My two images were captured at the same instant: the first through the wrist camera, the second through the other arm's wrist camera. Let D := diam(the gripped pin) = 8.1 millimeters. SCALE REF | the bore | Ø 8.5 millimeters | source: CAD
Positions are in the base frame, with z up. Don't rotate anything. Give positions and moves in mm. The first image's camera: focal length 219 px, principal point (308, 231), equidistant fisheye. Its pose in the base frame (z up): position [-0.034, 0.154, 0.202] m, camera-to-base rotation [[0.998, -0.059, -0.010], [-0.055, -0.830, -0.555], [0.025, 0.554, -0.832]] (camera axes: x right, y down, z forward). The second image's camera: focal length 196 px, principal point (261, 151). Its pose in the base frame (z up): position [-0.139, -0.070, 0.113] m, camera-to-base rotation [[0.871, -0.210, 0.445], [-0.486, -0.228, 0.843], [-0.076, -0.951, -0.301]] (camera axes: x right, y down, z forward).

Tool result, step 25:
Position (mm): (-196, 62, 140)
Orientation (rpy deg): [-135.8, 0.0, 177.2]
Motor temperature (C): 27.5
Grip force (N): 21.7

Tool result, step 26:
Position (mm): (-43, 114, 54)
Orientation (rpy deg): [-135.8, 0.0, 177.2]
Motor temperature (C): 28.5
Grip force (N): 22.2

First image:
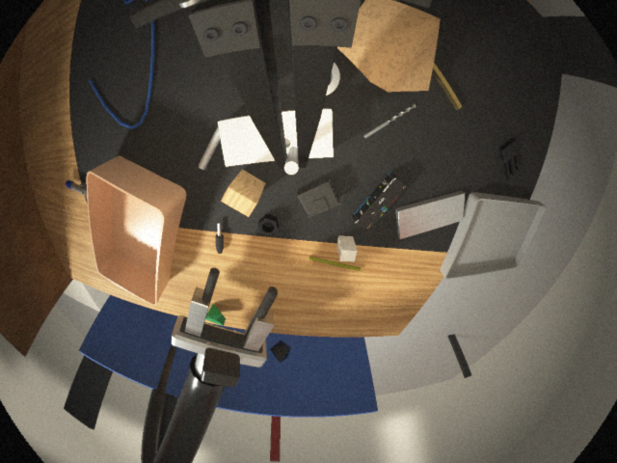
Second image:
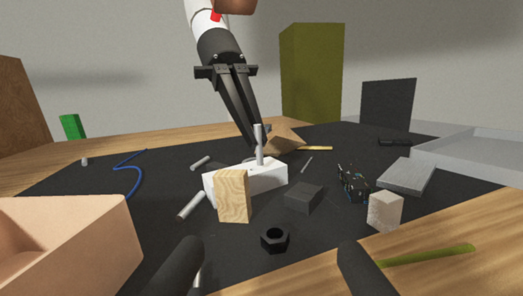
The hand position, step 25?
(-196, 62, 140)
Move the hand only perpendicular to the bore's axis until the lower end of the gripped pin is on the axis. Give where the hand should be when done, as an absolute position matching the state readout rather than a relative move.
(-50, 120, 54)
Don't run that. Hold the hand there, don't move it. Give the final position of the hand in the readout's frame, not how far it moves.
(-43, 114, 54)
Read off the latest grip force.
22.2 N
